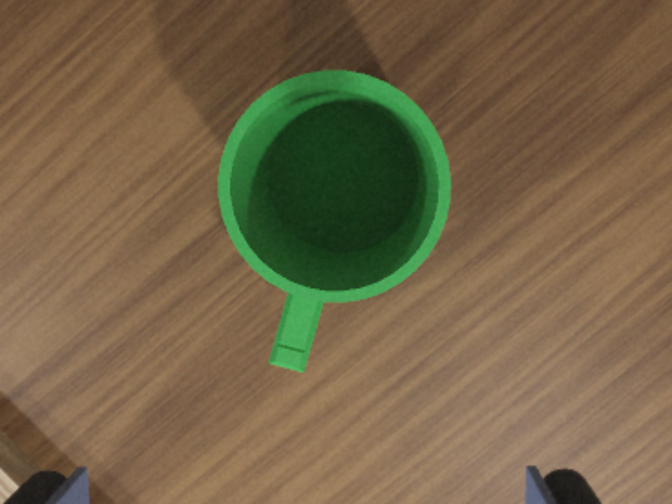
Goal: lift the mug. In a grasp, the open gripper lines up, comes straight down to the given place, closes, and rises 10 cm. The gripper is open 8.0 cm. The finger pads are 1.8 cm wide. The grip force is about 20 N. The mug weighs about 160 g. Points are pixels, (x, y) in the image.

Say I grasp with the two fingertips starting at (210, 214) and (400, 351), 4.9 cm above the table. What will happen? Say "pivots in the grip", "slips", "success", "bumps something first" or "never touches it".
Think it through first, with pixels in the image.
Way in: clear.
The fingers overlap it by 2.6 cm from their tips.
Width at the pads: 1.1 cm
Once gripped, the pads press on it head-on.
Weight: about 160 g
Center of mass: (335, 198), 2.5 cm horizontally from the middle of where it's gripped
The pads can hold that.
Answer: success
